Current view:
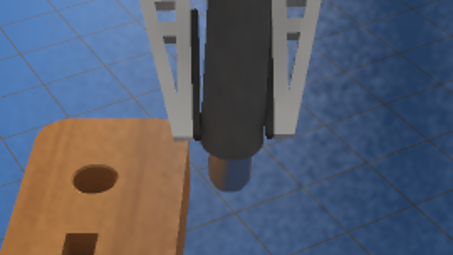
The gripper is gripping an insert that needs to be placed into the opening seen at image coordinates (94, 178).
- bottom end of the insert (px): [229, 181]
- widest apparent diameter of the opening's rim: 44 px
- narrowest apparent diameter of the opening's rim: 27 px
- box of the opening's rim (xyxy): [72, 165, 116, 192]
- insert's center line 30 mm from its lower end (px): [238, 20]
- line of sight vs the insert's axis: 52 degrees
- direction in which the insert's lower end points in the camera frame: [-0.03, 0.70, 0.71]
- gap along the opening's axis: 2.6 mm
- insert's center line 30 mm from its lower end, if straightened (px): [226, 20]
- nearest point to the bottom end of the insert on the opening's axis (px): [92, 166]
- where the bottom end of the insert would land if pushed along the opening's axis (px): [229, 193]
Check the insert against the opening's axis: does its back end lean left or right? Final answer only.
right
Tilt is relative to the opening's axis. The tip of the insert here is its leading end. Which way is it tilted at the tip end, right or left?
left
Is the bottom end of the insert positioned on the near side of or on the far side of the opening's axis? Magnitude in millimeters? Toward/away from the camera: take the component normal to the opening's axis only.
near side, 7.2 mm
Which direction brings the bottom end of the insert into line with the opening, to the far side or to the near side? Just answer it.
far side
